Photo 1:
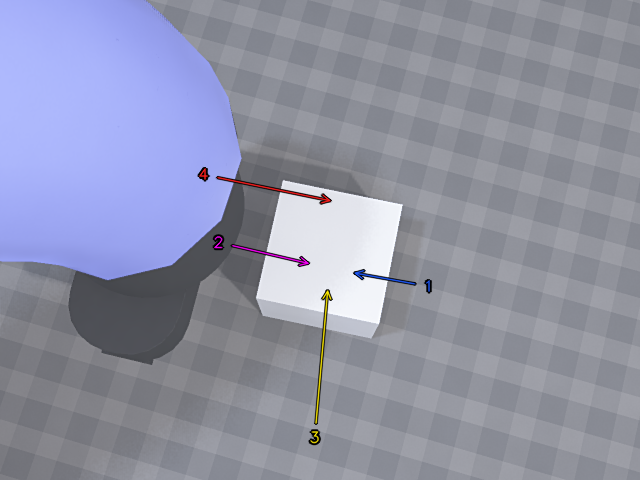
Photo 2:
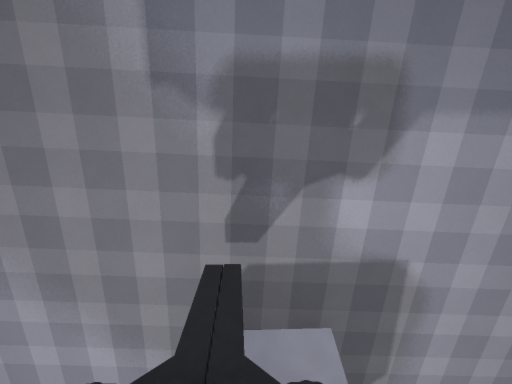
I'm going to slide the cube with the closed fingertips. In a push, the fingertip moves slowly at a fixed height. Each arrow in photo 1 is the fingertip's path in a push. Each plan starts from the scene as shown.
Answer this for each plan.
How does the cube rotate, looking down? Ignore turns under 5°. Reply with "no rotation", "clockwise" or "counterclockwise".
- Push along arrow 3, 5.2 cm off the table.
no rotation
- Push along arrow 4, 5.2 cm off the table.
clockwise
